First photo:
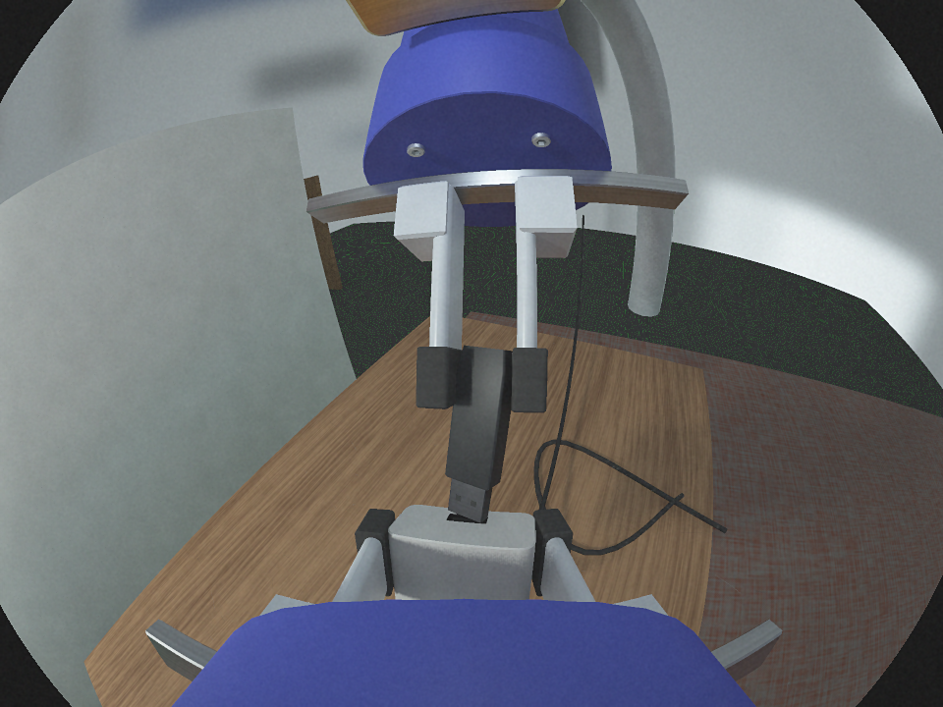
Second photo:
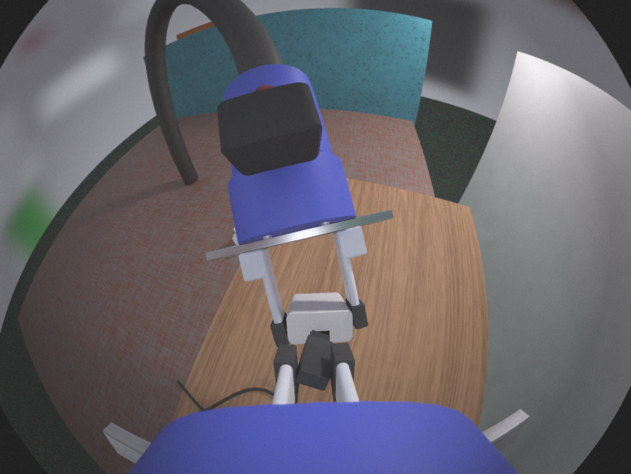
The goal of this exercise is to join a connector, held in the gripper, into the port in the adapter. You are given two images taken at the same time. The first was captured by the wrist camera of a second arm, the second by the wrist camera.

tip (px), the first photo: (467, 514)
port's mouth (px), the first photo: (467, 518)
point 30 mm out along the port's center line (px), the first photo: (467, 426)
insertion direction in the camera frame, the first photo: [0.00, 1.00, -0.01]
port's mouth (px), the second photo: (319, 334)
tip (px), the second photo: (320, 335)
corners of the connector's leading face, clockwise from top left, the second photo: (312, 329), (330, 335), (327, 341), (310, 335)
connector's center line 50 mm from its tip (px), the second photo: (312, 379)
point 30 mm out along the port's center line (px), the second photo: (323, 356)
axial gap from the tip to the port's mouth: 1.6 mm
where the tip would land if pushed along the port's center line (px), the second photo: (319, 334)
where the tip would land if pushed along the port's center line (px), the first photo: (467, 518)
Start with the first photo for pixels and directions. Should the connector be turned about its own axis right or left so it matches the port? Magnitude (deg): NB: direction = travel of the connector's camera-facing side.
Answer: right, 21°
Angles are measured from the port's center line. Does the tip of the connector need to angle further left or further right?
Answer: Further right
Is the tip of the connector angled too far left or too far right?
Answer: Too far left
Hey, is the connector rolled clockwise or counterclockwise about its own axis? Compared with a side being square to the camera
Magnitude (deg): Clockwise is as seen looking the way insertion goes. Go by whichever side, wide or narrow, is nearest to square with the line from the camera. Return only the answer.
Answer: clockwise, 28°
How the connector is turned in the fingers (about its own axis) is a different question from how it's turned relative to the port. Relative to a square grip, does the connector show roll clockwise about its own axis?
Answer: yes
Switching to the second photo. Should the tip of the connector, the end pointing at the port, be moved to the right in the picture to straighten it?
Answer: No
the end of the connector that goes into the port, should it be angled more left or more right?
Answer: left
